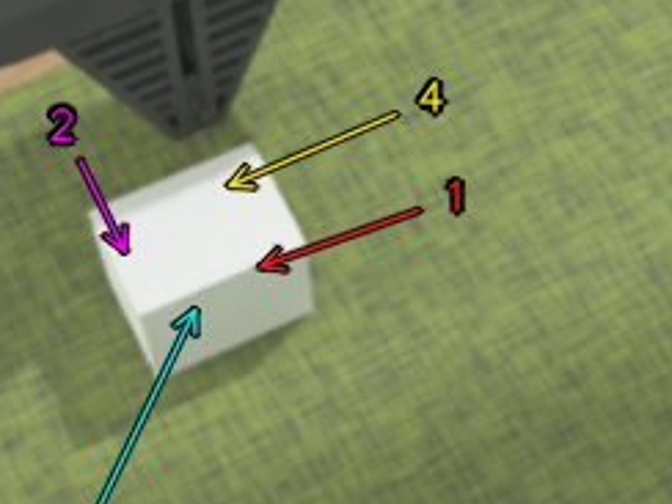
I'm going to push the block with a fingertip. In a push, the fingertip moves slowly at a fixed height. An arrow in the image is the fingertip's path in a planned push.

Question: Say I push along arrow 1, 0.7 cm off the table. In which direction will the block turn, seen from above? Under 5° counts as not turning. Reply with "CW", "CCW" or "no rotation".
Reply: no rotation
